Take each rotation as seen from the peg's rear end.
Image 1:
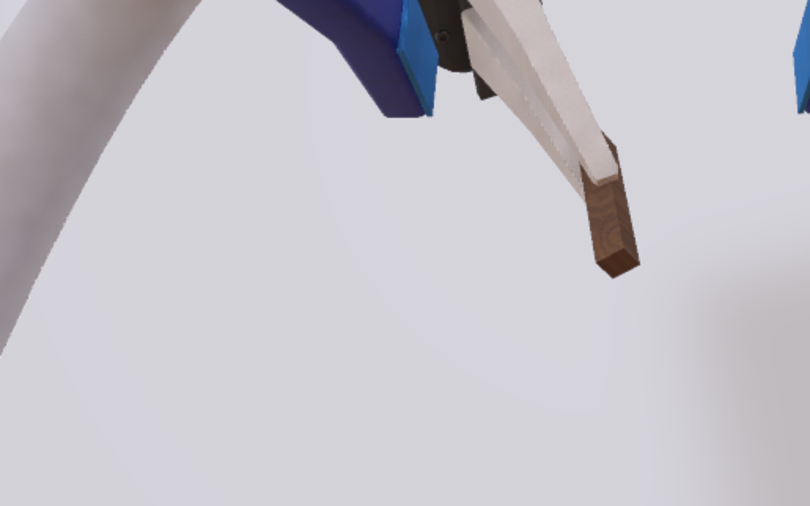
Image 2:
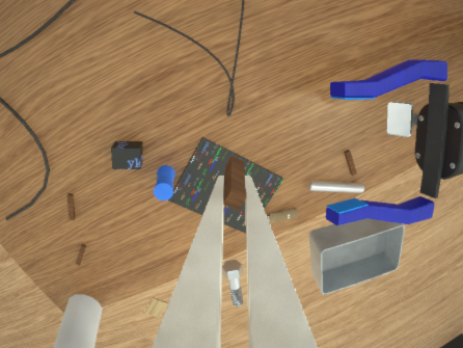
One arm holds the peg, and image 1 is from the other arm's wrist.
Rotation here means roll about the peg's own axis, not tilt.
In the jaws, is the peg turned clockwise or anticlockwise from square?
Clockwise

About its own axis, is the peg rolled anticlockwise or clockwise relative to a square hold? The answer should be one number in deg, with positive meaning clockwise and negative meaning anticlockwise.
28

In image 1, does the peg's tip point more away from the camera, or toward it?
Toward
